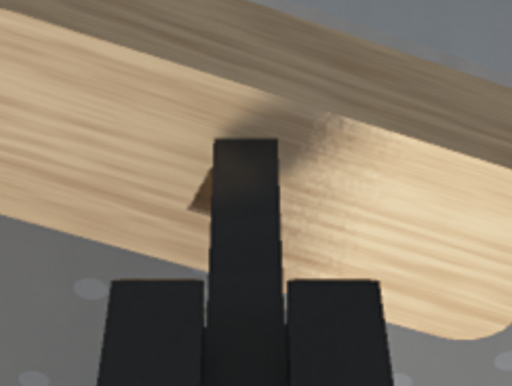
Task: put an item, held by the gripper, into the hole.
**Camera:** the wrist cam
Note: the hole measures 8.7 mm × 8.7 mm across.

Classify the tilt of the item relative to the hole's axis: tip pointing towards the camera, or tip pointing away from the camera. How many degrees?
Away, 2°

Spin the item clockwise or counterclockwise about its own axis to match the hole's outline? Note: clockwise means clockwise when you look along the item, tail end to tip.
Clockwise

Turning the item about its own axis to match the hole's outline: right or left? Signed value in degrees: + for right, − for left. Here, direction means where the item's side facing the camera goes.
22

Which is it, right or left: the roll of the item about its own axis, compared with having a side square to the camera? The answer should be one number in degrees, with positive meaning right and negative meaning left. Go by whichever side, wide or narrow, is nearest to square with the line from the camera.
0

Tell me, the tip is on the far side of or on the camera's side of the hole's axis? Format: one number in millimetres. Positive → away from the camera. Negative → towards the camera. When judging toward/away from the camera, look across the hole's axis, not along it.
-7.6

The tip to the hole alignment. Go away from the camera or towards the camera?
Away

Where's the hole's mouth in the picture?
[230, 197]

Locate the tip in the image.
[245, 161]

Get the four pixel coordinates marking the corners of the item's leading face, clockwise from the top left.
[213, 138], [277, 138], [276, 184], [214, 184]

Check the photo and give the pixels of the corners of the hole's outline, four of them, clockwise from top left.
[212, 168], [271, 186], [247, 225], [189, 208]

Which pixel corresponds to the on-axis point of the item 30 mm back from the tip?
[245, 375]

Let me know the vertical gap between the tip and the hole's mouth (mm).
0.4 mm

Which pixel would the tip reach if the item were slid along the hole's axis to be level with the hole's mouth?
[245, 159]
